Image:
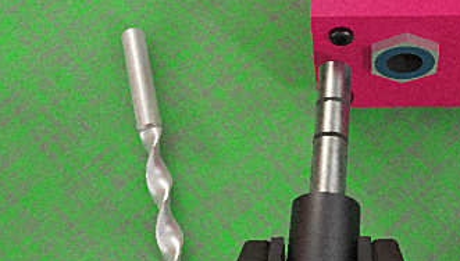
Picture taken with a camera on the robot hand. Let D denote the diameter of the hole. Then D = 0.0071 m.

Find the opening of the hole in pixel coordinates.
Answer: (404, 63)

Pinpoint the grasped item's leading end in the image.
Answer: (335, 66)

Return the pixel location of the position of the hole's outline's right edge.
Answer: (423, 62)

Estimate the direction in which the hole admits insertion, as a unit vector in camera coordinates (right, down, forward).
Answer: [-0.01, -0.89, 0.46]

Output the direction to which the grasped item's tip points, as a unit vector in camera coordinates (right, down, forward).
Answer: [0.04, -0.85, 0.53]

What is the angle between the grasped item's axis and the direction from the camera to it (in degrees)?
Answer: 53.4°

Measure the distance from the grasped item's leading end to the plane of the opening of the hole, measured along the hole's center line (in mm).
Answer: 1.4 mm

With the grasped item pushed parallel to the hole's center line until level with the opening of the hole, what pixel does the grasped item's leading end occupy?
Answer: (335, 60)

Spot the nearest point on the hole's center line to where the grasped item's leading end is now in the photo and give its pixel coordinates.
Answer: (404, 69)

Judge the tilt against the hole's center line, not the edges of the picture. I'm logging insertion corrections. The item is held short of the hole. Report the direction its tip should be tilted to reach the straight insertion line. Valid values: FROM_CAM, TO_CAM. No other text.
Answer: TO_CAM

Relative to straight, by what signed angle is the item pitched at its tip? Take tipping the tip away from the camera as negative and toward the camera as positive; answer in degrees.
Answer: -4.2°
